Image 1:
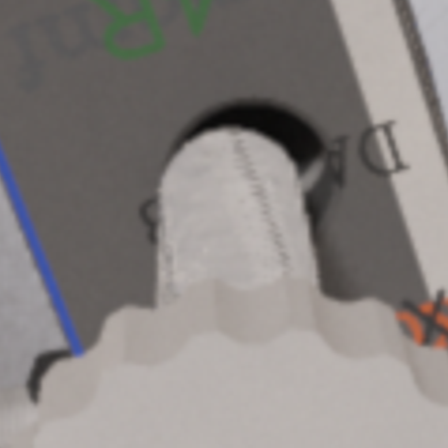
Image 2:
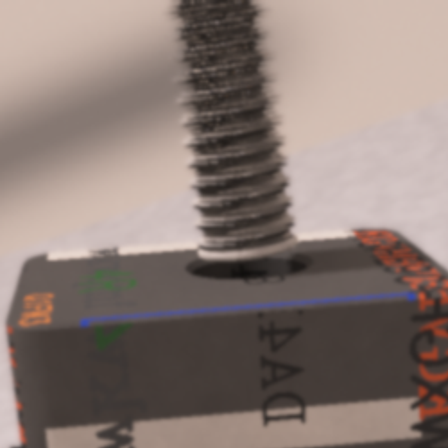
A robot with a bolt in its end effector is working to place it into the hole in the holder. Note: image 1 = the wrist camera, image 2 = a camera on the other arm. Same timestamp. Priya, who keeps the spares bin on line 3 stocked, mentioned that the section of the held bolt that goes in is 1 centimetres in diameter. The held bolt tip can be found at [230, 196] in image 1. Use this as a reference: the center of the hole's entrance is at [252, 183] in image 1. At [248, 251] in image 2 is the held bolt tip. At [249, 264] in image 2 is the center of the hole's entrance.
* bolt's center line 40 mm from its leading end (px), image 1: [245, 395]
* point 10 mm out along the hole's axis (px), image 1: [254, 236]
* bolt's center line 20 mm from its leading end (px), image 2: [220, 33]
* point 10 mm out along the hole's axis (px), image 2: [244, 160]
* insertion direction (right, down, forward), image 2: [0.06, 0.93, 0.36]
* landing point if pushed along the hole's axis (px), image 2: [249, 267]
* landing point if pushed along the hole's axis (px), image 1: [230, 188]
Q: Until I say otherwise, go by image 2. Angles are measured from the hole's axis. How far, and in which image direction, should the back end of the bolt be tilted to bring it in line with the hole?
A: 5° to the right
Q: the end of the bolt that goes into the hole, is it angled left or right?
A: right
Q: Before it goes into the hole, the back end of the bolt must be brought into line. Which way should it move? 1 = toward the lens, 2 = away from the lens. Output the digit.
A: 1
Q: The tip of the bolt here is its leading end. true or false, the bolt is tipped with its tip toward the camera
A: true
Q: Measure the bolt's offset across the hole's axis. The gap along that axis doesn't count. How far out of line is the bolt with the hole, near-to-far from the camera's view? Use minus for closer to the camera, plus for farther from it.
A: -1.6 mm
